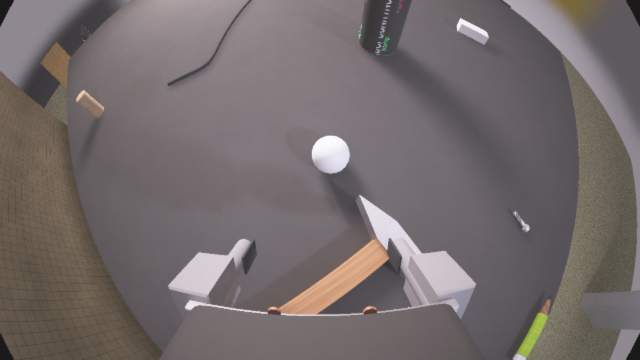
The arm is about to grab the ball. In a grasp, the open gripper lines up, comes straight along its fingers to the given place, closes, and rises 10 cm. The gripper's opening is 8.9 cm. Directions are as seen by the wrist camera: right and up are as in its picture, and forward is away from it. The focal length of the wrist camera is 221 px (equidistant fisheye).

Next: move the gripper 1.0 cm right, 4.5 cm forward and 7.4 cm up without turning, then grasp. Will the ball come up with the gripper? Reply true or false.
true
